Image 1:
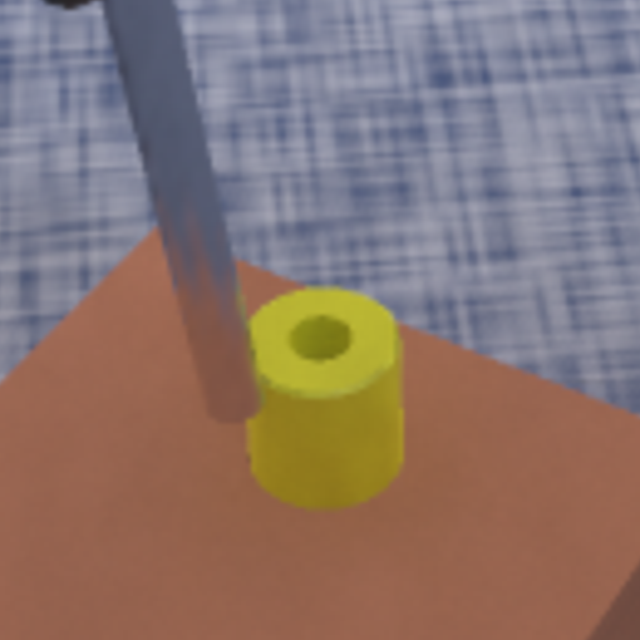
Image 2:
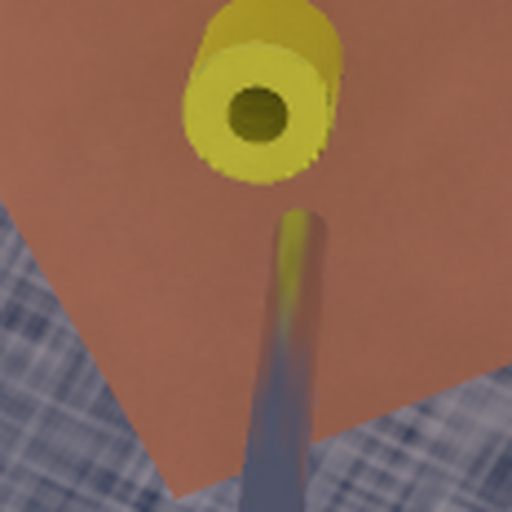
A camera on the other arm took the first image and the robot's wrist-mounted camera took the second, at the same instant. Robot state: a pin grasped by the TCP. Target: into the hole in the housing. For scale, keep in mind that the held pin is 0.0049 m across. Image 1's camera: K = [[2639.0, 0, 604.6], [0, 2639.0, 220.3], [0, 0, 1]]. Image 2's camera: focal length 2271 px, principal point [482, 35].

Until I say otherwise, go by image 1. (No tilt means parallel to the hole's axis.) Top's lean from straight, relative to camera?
4° toward the camera.
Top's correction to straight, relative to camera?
4° away from the camera.
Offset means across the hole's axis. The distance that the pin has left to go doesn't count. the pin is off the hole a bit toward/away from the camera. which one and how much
toward, 8.2 mm
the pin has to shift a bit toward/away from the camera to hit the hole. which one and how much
away, 8.2 mm
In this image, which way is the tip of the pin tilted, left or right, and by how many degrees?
Right, 5 degrees
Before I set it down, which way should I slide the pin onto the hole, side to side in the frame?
Right
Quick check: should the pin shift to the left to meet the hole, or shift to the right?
It should shift to the right.
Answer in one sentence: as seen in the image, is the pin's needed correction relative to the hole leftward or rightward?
Its needed correction is rightward.
